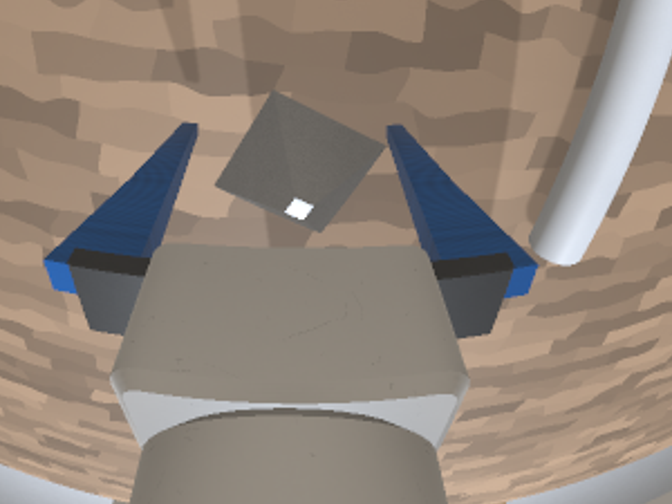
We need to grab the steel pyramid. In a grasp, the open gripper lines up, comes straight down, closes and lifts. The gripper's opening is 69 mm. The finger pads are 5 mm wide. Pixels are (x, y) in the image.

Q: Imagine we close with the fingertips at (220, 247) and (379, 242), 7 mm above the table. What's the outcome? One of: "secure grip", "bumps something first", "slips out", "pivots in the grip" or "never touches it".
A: never touches it
